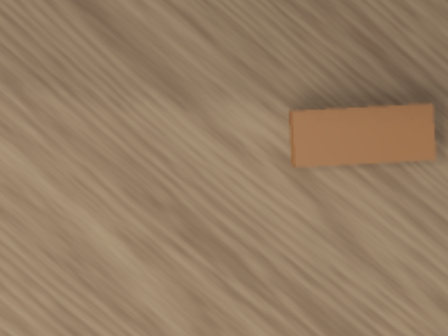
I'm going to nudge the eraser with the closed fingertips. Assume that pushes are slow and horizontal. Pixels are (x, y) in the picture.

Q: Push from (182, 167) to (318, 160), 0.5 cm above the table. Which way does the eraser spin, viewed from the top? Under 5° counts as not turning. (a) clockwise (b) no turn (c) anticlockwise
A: c
